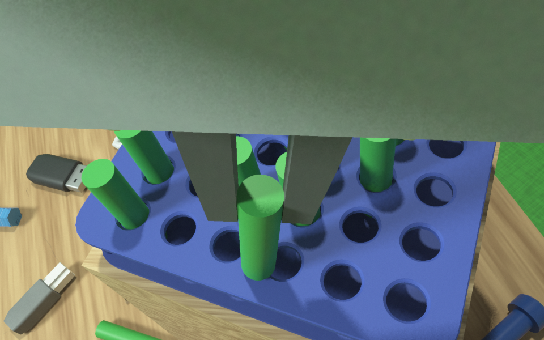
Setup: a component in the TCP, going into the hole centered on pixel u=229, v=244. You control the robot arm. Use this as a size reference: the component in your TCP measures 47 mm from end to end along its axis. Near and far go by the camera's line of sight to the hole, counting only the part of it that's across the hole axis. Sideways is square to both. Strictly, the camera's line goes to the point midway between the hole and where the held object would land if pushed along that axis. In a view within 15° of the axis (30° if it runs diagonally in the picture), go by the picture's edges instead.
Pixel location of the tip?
[258, 263]
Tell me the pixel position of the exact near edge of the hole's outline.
[236, 258]
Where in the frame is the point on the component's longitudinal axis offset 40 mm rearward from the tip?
[260, 209]
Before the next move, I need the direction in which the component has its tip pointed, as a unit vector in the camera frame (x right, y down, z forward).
[-0.03, 0.49, 0.87]
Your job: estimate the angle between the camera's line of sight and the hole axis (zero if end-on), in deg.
28°
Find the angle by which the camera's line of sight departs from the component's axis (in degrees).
18°
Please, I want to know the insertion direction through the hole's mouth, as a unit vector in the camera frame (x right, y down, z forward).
[0.16, 0.54, 0.83]
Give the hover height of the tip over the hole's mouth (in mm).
2.3 mm
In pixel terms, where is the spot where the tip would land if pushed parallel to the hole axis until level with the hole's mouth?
[259, 266]
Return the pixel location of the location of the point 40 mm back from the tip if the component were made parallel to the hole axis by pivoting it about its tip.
[227, 200]
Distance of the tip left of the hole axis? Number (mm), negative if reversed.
-5.2
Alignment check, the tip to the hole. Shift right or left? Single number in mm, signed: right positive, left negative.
-5.2
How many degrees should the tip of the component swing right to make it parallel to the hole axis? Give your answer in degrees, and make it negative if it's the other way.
8
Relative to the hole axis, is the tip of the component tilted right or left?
left
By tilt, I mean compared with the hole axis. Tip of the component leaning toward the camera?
No
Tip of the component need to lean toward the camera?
Yes
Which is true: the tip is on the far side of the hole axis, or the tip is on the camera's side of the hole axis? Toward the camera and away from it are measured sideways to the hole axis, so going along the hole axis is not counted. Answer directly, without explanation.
camera's side
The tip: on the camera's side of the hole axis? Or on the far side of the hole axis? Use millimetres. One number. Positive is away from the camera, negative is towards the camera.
-12.0
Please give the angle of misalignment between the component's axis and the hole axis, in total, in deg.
12°
